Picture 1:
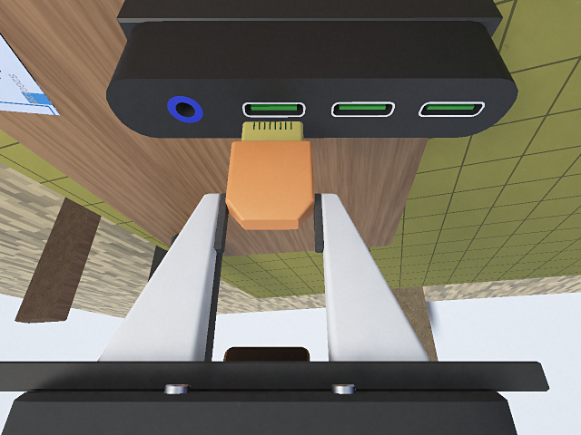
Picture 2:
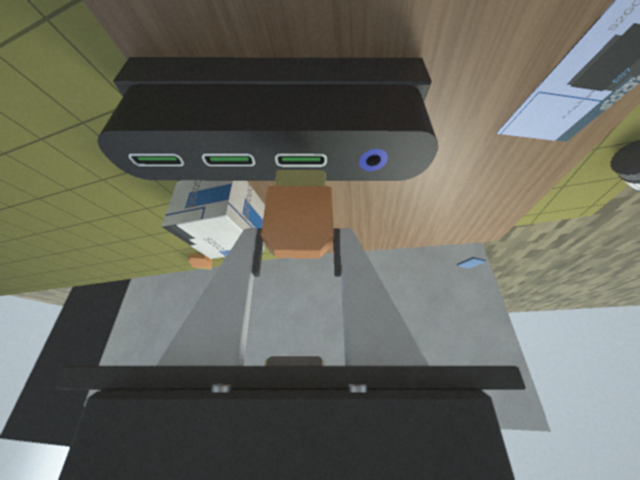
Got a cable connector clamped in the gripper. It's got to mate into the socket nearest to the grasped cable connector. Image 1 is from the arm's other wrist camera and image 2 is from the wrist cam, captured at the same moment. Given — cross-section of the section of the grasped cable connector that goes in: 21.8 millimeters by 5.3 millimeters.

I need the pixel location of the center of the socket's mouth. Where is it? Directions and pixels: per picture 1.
(274, 109)
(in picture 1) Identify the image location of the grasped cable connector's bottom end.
(273, 126)
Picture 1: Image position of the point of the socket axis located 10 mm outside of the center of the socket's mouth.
(273, 129)
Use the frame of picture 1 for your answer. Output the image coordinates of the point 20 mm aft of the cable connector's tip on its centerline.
(271, 170)
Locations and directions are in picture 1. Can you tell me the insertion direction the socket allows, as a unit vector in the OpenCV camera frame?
[0.00, -0.89, 0.46]
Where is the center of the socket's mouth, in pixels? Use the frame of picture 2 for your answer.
(301, 160)
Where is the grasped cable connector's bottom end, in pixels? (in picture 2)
(300, 174)
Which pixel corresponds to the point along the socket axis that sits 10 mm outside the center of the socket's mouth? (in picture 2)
(300, 176)
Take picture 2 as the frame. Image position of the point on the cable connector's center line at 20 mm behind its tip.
(299, 210)
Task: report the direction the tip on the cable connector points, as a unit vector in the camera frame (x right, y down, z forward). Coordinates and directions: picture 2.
[0.01, -0.89, 0.47]
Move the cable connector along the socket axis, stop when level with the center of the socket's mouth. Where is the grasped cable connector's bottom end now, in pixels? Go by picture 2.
(301, 160)
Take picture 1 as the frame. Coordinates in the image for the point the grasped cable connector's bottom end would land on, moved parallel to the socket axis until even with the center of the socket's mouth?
(273, 109)
